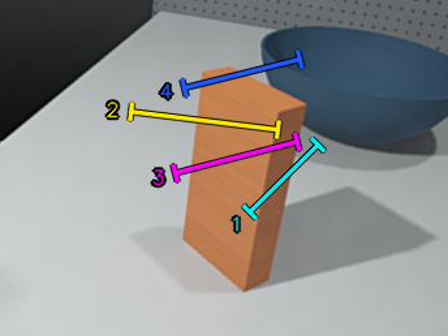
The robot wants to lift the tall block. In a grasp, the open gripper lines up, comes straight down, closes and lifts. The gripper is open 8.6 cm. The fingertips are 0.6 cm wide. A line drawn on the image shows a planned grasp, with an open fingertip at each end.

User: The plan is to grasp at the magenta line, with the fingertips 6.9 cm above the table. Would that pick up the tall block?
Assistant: Yes
